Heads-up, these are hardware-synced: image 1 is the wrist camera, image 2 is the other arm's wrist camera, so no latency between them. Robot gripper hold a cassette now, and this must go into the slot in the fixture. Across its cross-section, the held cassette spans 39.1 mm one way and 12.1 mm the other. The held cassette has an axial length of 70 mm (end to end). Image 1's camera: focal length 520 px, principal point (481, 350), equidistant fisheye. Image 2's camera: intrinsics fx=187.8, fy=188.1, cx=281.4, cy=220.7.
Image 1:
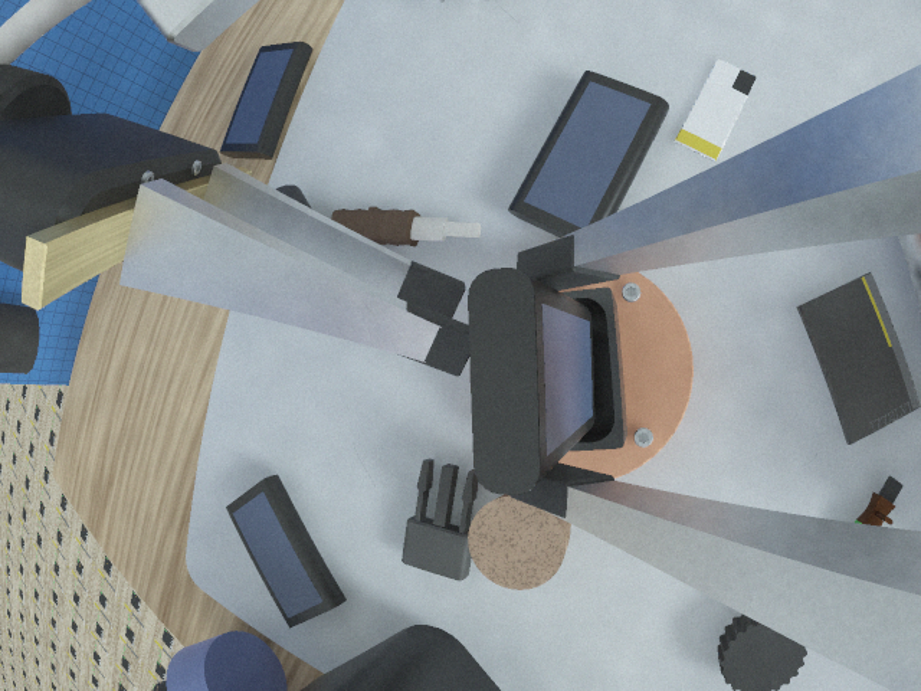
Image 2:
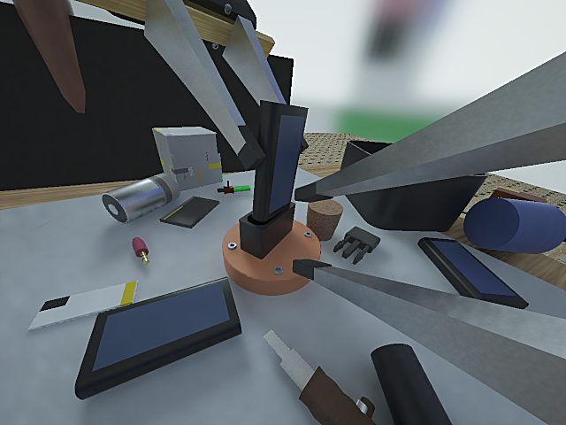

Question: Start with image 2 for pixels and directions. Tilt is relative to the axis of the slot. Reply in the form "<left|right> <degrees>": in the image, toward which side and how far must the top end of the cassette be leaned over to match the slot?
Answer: left 4
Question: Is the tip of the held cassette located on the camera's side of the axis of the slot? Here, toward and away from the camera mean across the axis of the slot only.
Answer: Yes
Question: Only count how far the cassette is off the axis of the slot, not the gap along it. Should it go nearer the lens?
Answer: No
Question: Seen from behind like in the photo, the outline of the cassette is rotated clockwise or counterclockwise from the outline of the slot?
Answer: clockwise
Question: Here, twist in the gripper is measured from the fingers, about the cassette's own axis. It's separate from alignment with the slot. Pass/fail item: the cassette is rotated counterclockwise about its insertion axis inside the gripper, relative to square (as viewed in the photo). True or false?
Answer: True
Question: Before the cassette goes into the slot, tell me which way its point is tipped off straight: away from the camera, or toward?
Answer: Toward
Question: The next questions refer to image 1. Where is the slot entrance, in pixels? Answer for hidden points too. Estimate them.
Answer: (583, 370)
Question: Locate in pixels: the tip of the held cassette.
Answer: (573, 368)
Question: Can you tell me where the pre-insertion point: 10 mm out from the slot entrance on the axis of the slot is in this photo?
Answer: (579, 369)
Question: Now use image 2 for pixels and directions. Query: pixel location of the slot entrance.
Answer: (269, 210)
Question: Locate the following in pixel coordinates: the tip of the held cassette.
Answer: (272, 210)
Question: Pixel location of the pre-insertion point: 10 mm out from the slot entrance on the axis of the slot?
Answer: (270, 199)
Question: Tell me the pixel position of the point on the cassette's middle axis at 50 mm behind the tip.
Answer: (281, 140)
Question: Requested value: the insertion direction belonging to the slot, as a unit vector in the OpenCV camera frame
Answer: [-0.08, 0.83, 0.56]
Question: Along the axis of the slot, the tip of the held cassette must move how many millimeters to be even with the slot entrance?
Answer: 1.6 mm
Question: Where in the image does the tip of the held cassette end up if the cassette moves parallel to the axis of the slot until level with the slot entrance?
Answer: (272, 212)
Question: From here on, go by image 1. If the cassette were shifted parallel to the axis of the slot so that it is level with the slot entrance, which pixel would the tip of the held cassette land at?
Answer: (574, 368)
